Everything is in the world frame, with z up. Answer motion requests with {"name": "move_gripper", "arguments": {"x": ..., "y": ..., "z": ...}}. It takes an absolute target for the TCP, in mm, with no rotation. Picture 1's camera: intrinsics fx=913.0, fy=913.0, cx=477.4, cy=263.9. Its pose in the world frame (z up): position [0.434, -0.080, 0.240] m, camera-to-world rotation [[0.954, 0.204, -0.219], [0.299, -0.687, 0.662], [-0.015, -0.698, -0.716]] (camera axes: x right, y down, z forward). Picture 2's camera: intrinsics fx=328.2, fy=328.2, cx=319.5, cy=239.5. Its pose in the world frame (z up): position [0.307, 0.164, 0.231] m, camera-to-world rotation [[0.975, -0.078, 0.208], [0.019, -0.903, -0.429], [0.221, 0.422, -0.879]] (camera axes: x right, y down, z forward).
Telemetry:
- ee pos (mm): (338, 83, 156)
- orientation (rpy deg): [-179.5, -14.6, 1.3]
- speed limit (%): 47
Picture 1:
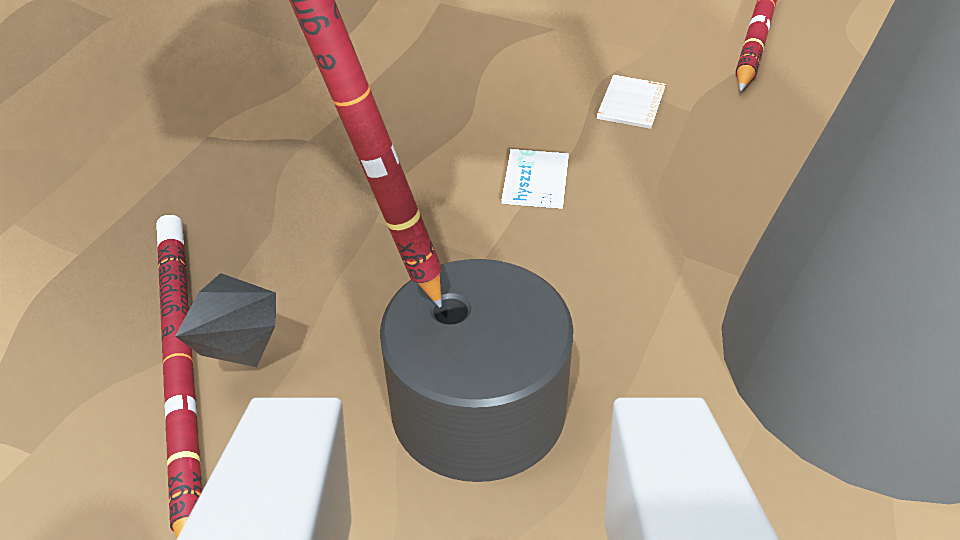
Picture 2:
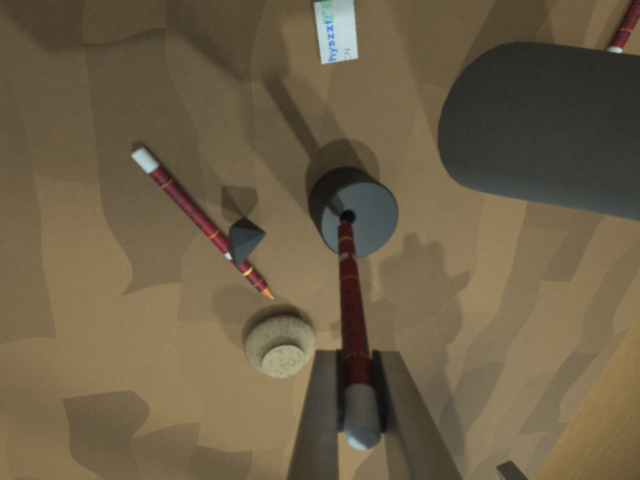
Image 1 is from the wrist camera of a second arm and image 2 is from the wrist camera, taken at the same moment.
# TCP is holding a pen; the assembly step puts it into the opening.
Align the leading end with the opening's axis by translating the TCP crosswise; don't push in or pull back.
{"name": "move_gripper", "arguments": {"x": 341, "y": 84, "z": 156}}

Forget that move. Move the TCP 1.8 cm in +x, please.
{"name": "move_gripper", "arguments": {"x": 356, "y": 83, "z": 156}}
